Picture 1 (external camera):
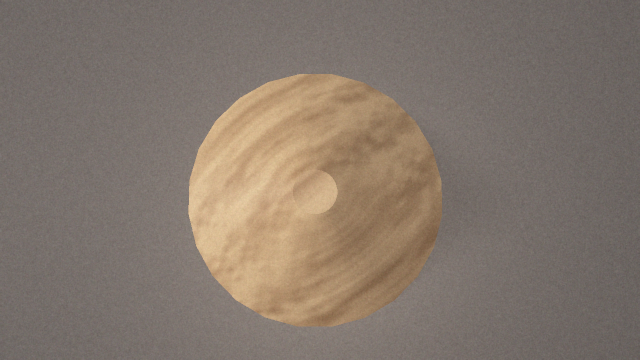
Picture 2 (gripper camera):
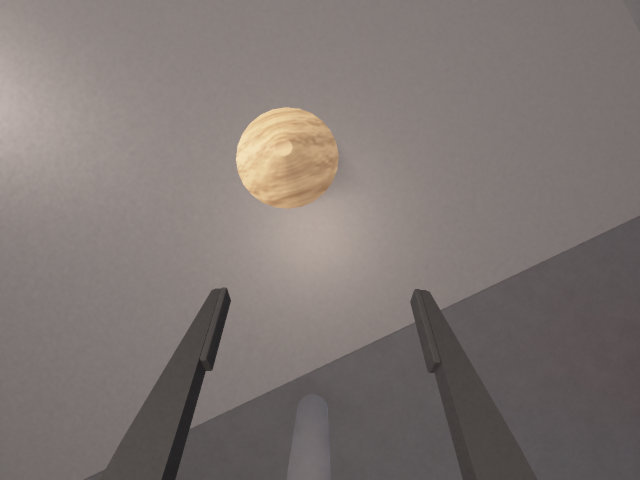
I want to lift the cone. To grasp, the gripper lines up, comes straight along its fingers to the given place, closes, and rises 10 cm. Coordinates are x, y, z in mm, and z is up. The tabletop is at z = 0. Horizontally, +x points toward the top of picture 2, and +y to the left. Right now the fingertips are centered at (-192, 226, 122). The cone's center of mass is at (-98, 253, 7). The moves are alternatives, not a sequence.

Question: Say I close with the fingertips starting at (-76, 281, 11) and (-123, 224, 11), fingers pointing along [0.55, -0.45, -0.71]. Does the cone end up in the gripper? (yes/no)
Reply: no

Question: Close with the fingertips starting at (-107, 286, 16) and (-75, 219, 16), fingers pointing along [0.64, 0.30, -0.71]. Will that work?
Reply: No.

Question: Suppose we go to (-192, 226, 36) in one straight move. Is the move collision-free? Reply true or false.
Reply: true
